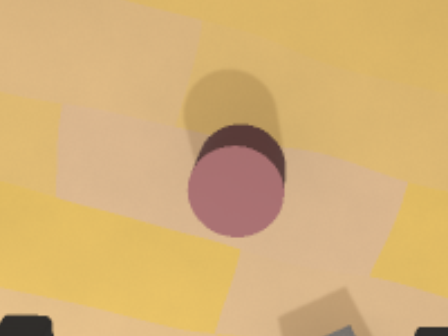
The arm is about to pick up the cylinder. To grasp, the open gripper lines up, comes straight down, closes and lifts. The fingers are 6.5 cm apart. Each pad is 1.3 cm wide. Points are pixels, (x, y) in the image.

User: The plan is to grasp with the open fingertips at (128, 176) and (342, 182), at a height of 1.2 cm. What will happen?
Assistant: It's held firmly, and lifts cleanly.
